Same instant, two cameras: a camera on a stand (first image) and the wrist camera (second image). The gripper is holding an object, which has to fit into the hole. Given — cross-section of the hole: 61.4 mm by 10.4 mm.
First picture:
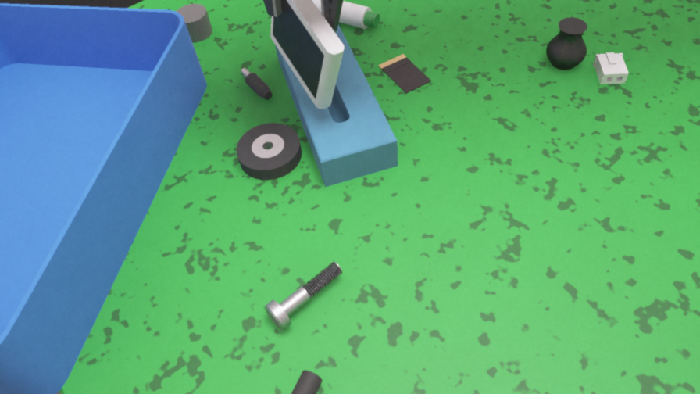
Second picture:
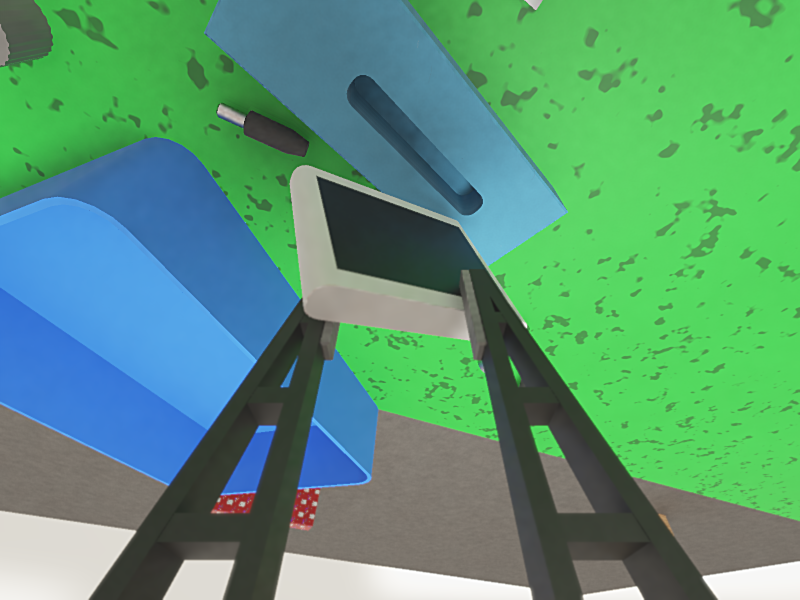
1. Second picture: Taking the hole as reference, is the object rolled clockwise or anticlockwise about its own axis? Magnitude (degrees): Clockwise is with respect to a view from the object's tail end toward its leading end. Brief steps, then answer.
Across its leading end, its midline runs from (378, 221) to (392, 196)
Matched to the hole, that would run from (375, 219) to (395, 197)
So it's rolled about 15° anticlockwise
Final answer: 15 degrees anticlockwise

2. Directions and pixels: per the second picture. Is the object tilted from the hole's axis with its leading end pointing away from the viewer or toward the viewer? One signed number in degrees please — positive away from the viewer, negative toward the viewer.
-2

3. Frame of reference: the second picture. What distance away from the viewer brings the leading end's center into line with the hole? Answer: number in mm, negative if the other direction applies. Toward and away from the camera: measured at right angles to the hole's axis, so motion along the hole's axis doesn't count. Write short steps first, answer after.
The second picture: leading end at (385, 208), hole at (421, 154)
The first picture: leading end at (300, 68), hole at (328, 89)
Let g be the gap along the axis, d the offset away from the second picture's camera, and s the offset to the right in the second picture
s ≈ -10.1 mm
In the second picture it looks 16.4 mm out along the axis: 0.35 g + 0.93 d + 0.1 s = 16.4
In the first picture it looks 13.9 mm out along the axis: 0.75 g - 0.5 d - 0.43 s = 13.9
Solving: g = 20.2 mm, d = 11.1 mm
Final answer: -11.1

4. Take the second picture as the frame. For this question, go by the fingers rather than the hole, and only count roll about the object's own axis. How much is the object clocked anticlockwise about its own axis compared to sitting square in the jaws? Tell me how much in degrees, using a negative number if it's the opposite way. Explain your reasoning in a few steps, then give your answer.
Across its leading end, its midline runs from (378, 221) to (392, 196)
Square in the fingers, that would run from (385, 221) to (384, 195)
So it's rolled about 30° clockwise
Final answer: -30

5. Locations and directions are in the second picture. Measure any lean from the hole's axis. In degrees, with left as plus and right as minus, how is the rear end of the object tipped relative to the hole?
-19°

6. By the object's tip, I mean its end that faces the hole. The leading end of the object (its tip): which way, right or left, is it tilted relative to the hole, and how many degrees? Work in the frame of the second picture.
Left, 19°
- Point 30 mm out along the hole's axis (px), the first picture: (323, 49)
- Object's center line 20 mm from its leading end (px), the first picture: (303, 46)
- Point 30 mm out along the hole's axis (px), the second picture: (420, 194)
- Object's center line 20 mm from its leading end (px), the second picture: (401, 246)
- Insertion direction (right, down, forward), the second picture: [0.05, -0.68, 0.73]
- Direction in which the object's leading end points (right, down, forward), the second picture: [-0.27, -0.70, 0.66]
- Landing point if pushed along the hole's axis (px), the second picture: (389, 181)
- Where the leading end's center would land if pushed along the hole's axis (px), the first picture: (304, 94)

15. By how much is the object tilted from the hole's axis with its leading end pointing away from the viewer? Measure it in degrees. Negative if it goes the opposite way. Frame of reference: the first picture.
14

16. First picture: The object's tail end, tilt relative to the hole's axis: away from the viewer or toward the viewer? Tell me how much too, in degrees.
14 degrees toward
